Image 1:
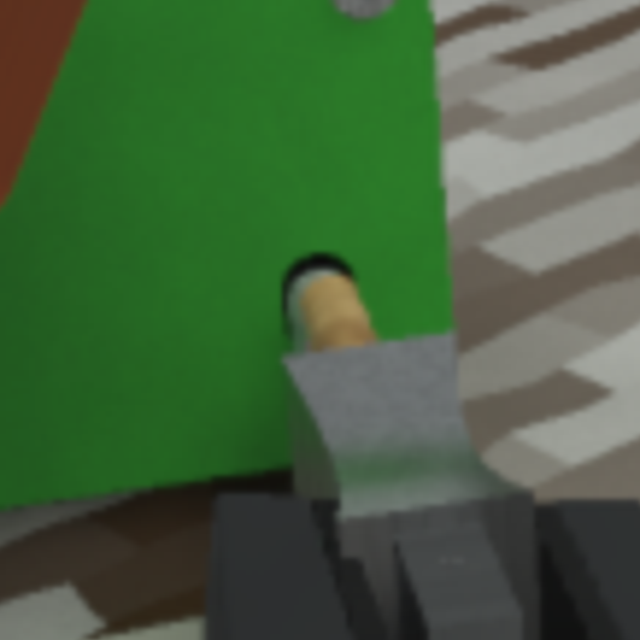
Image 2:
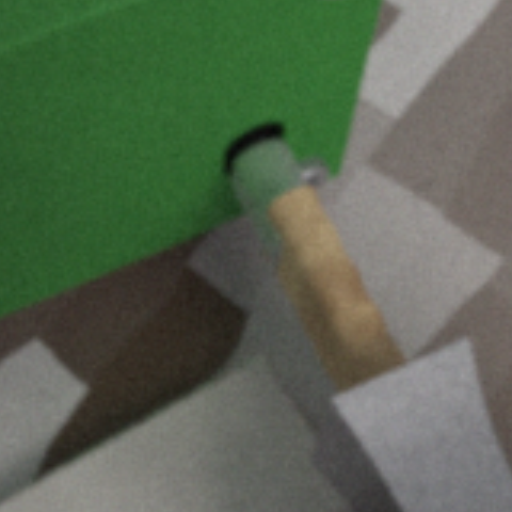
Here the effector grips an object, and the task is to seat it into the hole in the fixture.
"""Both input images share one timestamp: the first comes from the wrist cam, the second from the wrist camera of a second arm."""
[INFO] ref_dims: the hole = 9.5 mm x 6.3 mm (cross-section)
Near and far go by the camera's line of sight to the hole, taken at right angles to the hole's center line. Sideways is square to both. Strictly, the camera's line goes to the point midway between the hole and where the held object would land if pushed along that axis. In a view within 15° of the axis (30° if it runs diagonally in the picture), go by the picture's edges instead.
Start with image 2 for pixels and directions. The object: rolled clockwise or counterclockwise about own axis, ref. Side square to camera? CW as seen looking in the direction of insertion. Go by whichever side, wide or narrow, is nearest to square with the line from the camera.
clockwise
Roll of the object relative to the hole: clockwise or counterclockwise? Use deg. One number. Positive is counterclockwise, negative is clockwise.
0
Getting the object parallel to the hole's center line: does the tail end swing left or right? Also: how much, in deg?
0 degrees
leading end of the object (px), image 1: [320, 314]
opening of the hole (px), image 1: [319, 304]
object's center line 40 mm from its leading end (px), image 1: [417, 565]
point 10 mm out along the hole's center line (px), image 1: [340, 357]
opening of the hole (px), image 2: [253, 149]
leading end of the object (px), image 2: [257, 163]
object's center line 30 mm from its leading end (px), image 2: [408, 448]
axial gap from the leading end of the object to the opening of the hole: 1.4 mm
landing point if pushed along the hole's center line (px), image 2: [251, 151]
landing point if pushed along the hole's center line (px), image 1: [318, 308]
